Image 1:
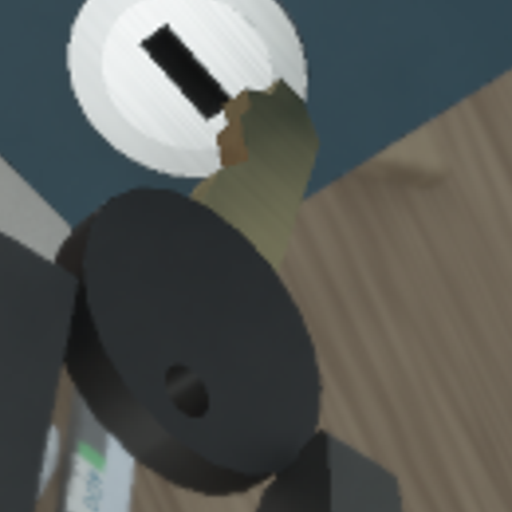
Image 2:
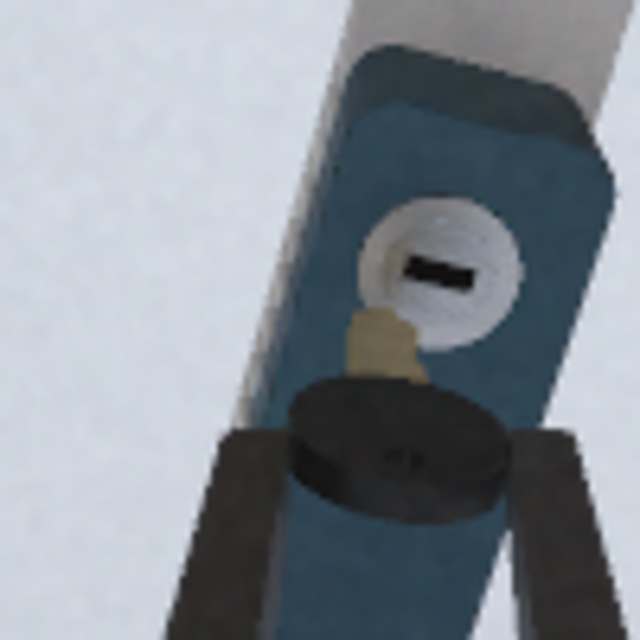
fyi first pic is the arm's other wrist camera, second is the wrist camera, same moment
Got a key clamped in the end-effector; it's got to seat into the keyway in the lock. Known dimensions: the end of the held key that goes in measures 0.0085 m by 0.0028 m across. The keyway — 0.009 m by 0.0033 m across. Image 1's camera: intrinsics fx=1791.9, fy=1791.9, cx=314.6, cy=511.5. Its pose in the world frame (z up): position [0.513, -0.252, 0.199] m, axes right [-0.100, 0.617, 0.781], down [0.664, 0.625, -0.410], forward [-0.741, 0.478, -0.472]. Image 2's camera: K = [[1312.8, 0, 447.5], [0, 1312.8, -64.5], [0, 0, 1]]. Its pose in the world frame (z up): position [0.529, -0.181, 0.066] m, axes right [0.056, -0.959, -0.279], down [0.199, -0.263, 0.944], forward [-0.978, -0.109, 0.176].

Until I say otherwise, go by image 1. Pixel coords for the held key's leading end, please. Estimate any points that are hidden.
(279,96)
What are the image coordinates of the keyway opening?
(187,72)
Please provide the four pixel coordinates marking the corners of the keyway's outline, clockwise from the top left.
(137,43), (166,22), (236,102), (207,121)
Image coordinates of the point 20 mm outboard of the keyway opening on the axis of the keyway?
(147,199)
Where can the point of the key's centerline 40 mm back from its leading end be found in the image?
(163,417)
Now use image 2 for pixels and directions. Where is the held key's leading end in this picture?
(384,318)
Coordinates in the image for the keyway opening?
(439,273)
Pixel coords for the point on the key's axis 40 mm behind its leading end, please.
(402,486)
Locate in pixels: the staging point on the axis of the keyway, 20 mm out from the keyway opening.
(448,356)
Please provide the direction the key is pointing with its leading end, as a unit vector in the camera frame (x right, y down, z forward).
[-0.09, -0.10, 0.99]
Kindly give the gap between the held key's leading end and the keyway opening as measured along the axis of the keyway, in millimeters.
2.6 mm
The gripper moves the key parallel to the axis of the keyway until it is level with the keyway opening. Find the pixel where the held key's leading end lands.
(384,308)
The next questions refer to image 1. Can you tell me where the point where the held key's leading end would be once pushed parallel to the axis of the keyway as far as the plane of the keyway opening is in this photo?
(283,81)
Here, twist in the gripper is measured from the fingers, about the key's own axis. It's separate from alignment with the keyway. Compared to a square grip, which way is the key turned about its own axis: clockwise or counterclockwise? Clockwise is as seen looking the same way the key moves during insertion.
Clockwise
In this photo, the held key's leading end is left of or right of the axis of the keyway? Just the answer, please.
Right
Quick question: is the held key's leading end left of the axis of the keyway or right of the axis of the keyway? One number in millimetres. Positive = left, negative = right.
-7.9
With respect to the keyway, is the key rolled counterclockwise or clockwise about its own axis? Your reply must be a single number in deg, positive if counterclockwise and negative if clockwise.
+5
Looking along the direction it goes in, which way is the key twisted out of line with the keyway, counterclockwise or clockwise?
It's twisted 5° counterclockwise out of line.
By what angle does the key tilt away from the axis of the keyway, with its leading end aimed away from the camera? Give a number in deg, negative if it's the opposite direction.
-5
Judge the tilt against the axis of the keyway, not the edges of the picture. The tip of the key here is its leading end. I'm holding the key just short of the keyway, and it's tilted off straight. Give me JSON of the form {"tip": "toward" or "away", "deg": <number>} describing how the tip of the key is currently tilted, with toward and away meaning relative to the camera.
{"tip": "toward", "deg": 5}
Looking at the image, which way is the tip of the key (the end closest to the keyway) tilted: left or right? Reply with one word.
right
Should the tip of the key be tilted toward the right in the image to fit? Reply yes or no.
no
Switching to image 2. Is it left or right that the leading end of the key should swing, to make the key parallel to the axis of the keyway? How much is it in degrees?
Right, 2°
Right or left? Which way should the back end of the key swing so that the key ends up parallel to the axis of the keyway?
Left
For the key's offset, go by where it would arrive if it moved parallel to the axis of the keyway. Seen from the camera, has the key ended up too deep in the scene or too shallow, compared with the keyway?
Too deep
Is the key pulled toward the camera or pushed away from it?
pushed
